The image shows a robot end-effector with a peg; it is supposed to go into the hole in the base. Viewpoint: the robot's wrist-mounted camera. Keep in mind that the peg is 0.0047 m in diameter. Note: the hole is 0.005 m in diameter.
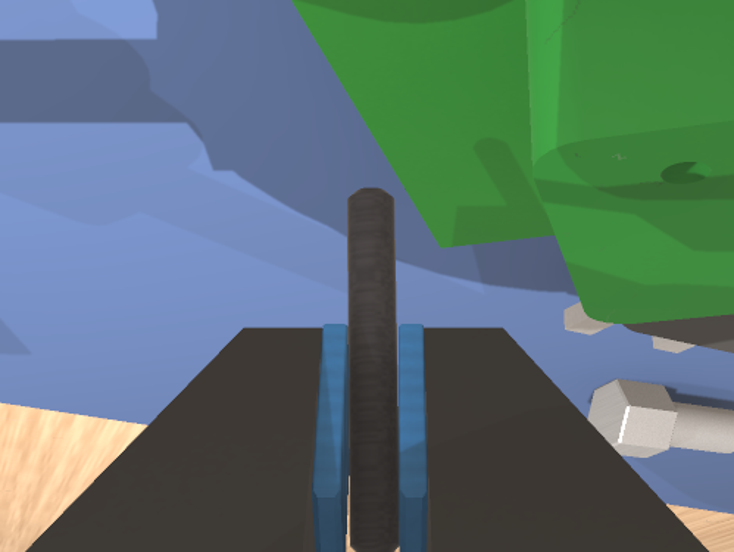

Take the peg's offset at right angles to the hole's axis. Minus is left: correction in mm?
31.4 mm
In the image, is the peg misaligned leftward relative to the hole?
Yes
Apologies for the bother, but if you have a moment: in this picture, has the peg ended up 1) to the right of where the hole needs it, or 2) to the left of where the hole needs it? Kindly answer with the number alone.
2
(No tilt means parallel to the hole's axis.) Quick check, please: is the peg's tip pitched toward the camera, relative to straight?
Yes
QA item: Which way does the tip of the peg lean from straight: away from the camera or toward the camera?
The tip leans 4° toward the camera.
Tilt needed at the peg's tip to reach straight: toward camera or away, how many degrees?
Away, 4°
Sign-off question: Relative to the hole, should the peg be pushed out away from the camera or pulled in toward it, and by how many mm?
Out away from the camera, 5.0 mm
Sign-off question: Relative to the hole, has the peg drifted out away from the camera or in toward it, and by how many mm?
In toward the camera, 5.0 mm
